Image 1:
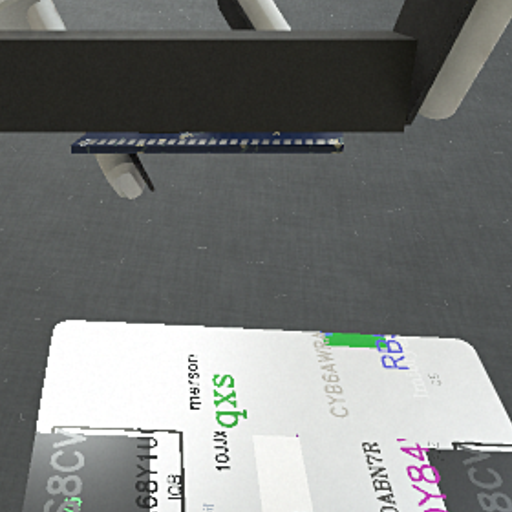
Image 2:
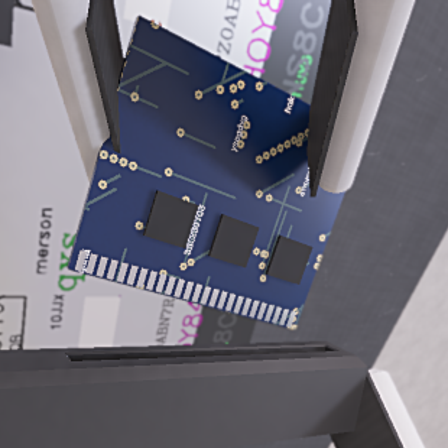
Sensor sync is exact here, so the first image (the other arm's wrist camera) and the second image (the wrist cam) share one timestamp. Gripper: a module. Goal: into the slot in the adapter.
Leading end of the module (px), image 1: [201, 149]
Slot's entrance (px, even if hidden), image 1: [200, 74]
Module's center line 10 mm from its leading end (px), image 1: [208, 136]
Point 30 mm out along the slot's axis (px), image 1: [191, 52]
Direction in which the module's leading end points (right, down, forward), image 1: [-0.21, 0.43, -0.88]
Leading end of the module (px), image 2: [192, 302]
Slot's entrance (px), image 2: [217, 351]
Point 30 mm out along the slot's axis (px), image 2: [239, 183]
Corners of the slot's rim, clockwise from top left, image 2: [66, 352], [326, 344], [337, 350], [72, 360]
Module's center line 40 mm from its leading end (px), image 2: [256, 104]
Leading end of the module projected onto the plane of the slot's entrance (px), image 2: [189, 329]
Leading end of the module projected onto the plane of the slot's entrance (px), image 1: [203, 157]
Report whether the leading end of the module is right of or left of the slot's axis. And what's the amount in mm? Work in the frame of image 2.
Left, 5.9 mm
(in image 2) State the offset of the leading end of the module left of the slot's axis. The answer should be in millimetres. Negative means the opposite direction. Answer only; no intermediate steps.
5.9
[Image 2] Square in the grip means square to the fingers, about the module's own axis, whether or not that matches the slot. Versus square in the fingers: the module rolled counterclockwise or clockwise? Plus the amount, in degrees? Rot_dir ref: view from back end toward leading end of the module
Counterclockwise, 26°
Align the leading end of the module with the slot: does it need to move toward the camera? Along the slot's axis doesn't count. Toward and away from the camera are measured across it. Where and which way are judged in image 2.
Yes
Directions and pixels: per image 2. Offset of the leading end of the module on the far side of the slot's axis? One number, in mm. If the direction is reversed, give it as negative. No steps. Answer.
13.2
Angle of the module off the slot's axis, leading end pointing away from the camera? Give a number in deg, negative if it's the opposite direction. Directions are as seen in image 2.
-6
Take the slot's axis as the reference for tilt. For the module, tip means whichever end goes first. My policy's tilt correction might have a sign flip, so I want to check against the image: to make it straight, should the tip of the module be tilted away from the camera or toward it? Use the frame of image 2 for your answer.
The tip should be tilted away from the camera.
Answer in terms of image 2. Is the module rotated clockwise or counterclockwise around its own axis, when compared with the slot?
Clockwise
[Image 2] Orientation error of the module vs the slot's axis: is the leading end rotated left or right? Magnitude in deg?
Left, 11°
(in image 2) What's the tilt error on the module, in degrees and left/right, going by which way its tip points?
11° left
